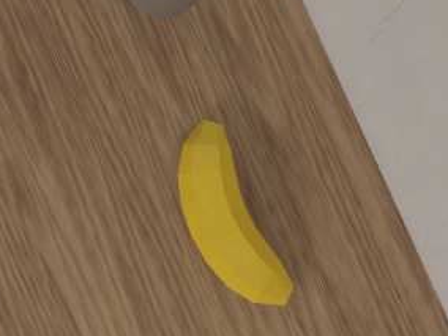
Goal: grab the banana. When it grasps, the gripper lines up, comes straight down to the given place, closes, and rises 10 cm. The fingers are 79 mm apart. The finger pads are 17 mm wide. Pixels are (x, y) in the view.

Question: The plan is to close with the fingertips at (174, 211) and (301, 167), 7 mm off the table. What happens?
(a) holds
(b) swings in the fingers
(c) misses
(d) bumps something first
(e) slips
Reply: a
